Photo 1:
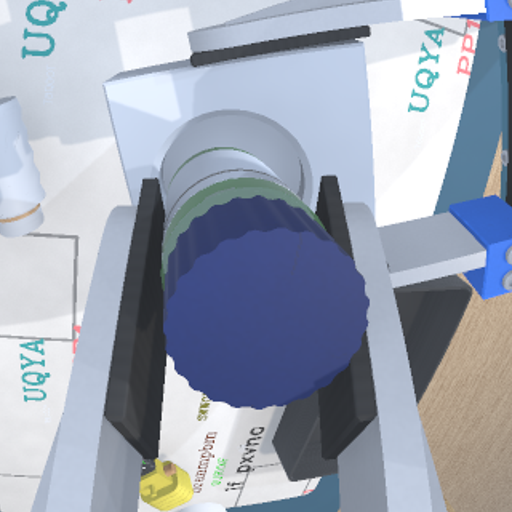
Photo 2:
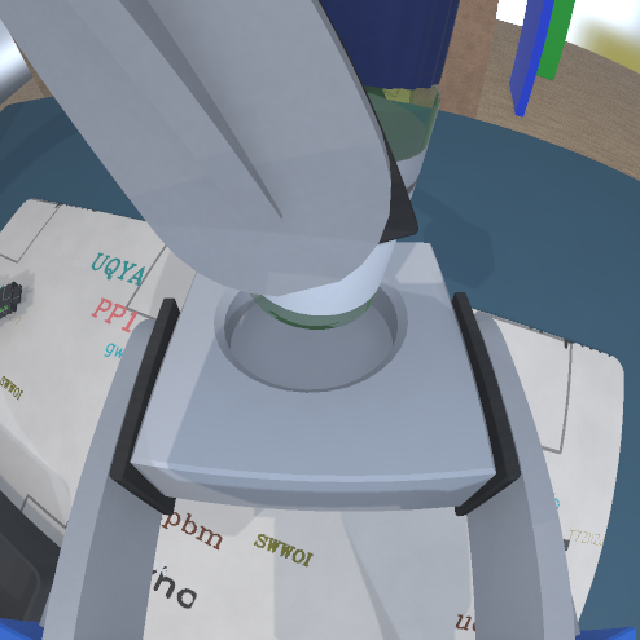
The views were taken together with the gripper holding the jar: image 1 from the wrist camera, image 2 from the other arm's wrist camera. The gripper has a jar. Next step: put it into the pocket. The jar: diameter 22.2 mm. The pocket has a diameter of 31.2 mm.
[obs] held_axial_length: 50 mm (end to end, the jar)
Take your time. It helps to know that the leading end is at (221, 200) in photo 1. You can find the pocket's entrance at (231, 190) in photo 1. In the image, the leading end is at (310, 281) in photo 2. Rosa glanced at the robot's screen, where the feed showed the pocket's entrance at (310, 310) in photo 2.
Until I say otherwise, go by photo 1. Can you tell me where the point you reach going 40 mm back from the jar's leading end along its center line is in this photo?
(254, 286)
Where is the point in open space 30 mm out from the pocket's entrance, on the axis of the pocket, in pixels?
(228, 266)
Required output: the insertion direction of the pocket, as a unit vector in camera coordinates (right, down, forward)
[0.06, -0.39, 0.92]
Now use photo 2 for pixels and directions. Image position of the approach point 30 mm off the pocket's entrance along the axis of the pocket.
(303, 143)
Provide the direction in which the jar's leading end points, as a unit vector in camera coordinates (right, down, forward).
[-0.03, 0.60, 0.80]
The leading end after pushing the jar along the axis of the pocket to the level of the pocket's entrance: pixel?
(311, 302)
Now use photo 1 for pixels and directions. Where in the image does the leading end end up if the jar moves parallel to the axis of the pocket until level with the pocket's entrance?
(222, 190)
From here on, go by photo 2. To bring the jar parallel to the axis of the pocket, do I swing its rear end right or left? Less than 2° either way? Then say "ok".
Left
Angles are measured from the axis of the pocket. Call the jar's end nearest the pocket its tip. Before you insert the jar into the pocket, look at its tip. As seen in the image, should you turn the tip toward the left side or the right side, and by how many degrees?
The right side, 7 degrees
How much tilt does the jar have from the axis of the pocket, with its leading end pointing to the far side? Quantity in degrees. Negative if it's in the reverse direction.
9
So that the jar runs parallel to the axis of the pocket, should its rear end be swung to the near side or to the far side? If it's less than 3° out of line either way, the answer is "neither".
Far side
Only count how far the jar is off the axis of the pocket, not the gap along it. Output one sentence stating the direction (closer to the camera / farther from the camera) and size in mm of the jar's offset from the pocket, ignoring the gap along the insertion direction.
The jar is 1.8 mm farther from the camera.
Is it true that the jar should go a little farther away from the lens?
No
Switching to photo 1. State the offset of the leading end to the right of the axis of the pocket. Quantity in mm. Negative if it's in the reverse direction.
-1.8
